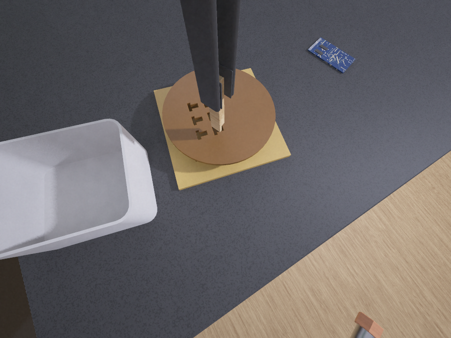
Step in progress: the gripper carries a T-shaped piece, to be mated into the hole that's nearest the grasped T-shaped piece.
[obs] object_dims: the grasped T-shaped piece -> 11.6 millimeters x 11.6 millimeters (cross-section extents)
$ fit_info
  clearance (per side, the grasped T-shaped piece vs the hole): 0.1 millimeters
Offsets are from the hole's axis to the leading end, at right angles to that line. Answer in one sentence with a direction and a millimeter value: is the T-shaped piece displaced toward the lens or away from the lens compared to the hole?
It is displaced 3 mm toward the lens.

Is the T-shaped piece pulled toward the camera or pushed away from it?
pulled

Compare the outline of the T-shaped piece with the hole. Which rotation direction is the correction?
Clockwise

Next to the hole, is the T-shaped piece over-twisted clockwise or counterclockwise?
counterclockwise
